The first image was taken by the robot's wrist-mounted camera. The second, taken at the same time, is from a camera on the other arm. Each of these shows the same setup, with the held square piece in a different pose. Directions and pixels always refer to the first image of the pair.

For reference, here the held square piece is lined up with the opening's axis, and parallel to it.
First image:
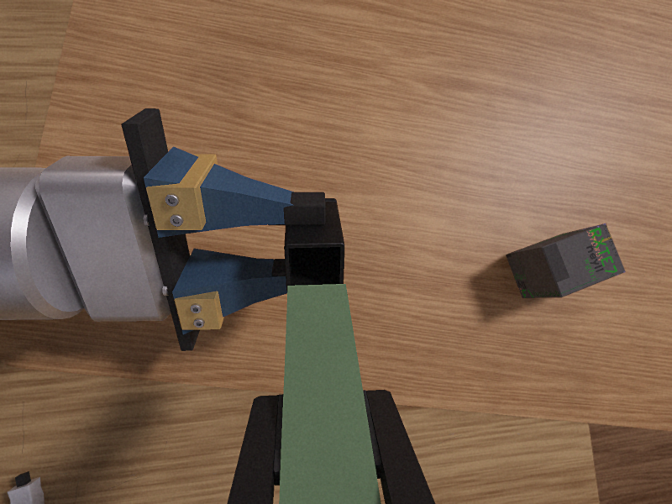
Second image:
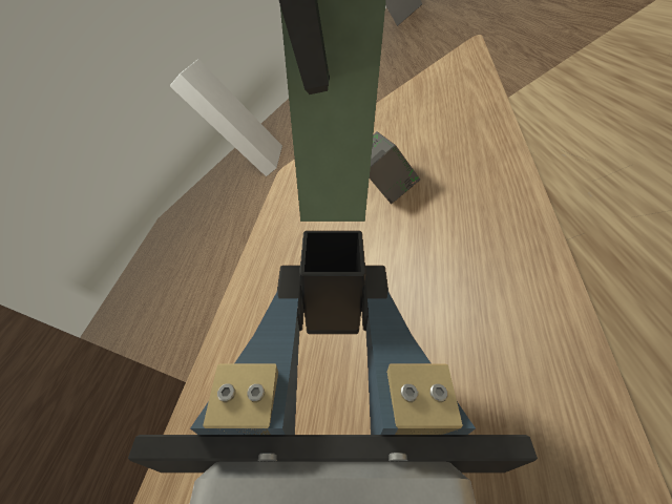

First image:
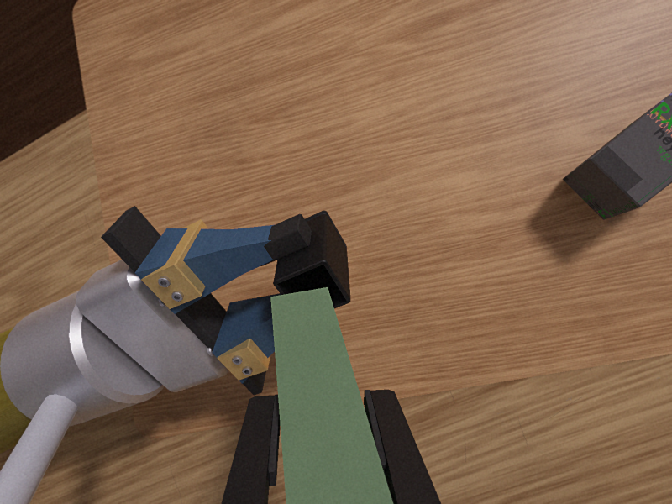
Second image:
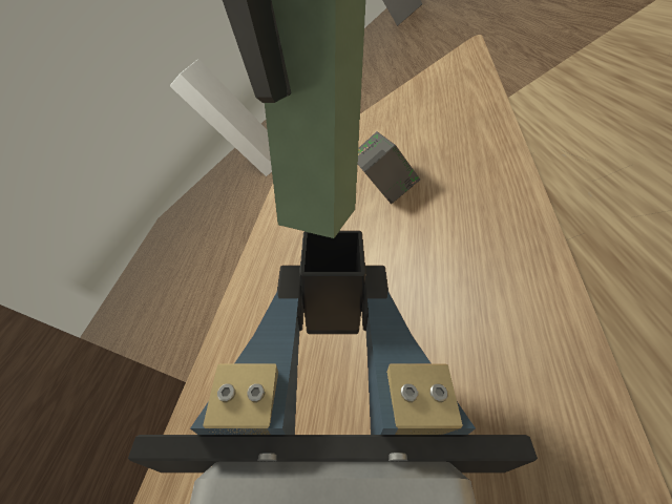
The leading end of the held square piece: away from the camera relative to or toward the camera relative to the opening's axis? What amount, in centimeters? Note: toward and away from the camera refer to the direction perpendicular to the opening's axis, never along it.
toward, 0.4 cm

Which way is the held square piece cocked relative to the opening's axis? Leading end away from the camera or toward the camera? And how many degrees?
away, 5°

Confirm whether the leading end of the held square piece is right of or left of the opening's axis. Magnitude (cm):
left, 0.3 cm

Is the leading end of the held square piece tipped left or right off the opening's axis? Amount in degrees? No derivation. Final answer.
left, 9°

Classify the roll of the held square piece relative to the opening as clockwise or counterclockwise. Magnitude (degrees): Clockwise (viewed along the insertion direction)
clockwise, 23°

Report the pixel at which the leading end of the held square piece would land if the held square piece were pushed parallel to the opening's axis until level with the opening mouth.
(305, 284)

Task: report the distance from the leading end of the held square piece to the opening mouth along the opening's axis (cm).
1.7 cm
